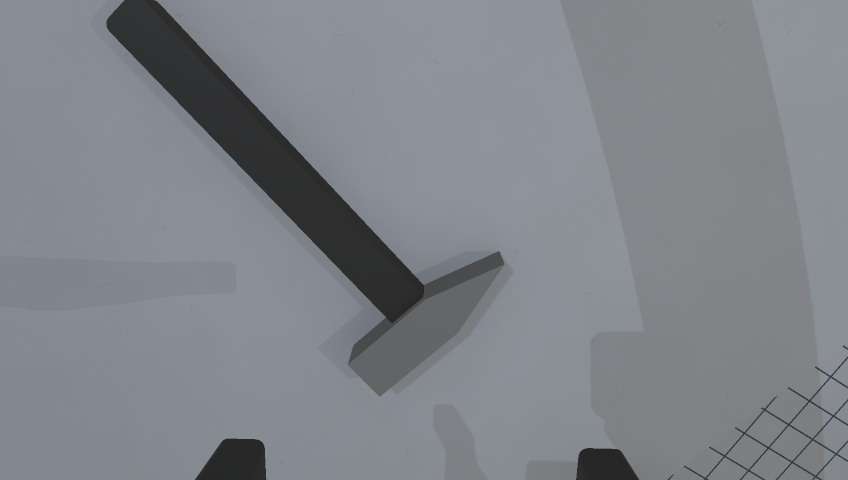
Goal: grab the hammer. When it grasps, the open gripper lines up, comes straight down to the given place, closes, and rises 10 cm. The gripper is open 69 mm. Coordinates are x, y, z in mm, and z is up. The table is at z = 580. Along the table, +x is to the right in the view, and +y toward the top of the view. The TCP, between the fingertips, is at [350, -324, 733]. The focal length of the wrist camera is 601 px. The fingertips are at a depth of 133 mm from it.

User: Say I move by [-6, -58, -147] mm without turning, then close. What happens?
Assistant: A finger catches its edge, and pushes it aside.
